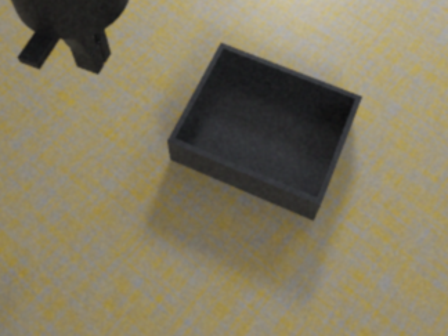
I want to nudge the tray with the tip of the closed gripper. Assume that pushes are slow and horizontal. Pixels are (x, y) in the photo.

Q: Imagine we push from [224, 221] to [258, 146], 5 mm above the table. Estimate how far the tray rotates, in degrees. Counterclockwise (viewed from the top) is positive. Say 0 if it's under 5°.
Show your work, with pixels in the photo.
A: In the photo, it goes mostly up.
The center of mass is at [265, 131]. Projected to the push's height, it's at [264, 135].
The push's line passes through the center of mass.
Pushing up, through the center of mass, slides it with almost no turn.
Answer: 0
